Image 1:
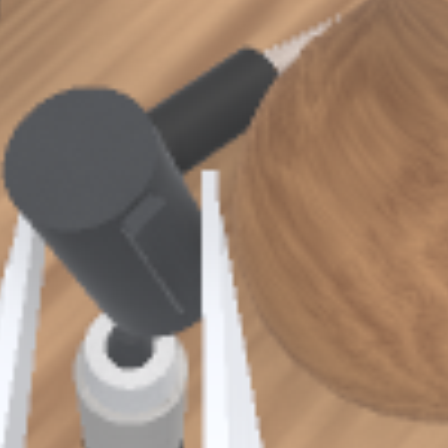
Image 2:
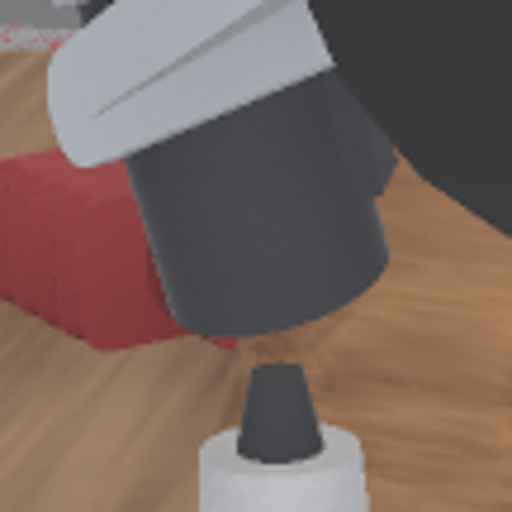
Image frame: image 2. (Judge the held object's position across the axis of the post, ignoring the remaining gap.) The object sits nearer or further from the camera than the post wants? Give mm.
Further, 7.6 mm.
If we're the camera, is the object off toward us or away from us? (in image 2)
away from us
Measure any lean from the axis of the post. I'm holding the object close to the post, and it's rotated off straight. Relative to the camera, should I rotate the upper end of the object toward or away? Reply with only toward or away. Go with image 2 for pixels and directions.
away
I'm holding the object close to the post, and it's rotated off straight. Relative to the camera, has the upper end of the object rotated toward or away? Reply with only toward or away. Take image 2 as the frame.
toward
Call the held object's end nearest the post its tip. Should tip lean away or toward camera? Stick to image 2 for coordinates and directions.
toward
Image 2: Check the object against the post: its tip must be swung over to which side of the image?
Left
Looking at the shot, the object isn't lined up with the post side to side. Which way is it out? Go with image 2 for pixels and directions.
Right
